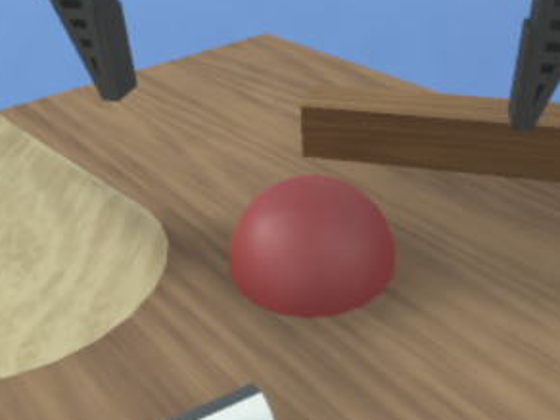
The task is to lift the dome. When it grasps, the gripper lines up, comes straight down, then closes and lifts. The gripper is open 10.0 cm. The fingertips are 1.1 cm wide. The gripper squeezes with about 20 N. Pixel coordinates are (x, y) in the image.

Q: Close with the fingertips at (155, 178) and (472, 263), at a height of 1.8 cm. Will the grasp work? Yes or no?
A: No
